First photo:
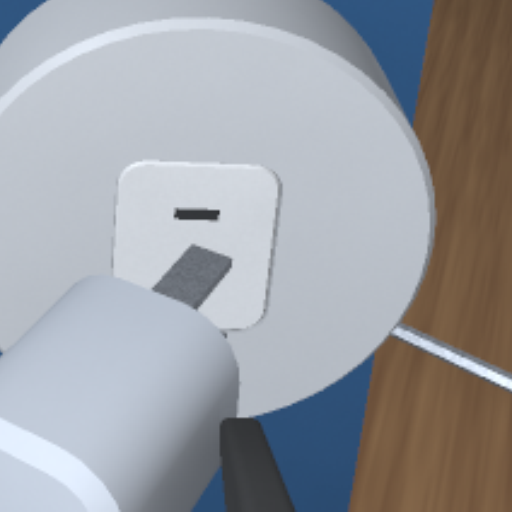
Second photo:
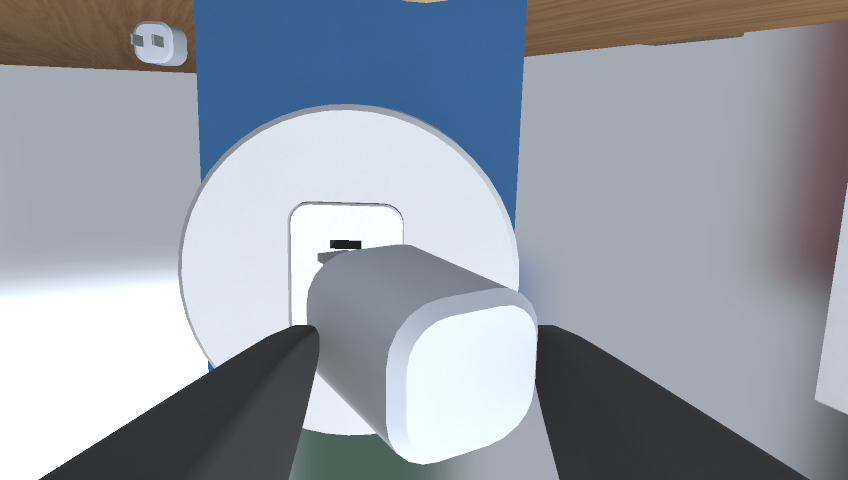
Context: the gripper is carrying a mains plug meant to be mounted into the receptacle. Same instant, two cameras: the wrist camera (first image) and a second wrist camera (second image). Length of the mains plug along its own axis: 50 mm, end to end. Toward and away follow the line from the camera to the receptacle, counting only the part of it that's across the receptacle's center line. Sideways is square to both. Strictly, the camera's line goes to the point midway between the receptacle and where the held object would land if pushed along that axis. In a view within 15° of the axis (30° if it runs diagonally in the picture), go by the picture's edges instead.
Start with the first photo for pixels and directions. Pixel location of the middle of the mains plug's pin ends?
(210, 291)
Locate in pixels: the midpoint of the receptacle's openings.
(193, 249)
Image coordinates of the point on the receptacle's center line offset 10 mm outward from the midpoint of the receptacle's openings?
(199, 292)
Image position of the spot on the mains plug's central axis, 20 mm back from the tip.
(144, 372)
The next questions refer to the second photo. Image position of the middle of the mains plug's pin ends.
(332, 285)
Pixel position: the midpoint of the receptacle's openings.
(345, 273)
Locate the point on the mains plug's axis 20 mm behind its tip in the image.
(377, 315)
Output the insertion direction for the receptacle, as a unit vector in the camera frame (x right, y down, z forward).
[0.00, -0.20, 0.98]
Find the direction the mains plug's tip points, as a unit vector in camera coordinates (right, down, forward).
[-0.51, -0.21, 0.83]
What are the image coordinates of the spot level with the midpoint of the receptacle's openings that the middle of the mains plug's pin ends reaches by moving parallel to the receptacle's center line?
(338, 273)
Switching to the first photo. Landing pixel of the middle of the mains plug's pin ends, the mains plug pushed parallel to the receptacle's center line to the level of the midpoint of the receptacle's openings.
(204, 249)
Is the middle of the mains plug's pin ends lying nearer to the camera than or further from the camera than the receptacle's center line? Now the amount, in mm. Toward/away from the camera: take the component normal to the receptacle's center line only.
0.3 mm further
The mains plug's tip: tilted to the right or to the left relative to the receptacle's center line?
Right
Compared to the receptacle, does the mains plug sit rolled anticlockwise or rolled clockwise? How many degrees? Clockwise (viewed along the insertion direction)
2° anticlockwise
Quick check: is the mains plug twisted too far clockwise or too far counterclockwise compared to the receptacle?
counterclockwise
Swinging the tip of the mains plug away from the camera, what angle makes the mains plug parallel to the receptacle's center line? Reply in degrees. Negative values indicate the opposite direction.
-8
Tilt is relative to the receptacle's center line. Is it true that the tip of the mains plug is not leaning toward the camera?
Yes
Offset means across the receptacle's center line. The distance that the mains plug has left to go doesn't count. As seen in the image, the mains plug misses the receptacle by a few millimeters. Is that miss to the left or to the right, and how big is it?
To the right, 1.6 mm
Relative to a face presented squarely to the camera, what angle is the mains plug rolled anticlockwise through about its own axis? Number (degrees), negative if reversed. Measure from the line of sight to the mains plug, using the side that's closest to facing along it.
28
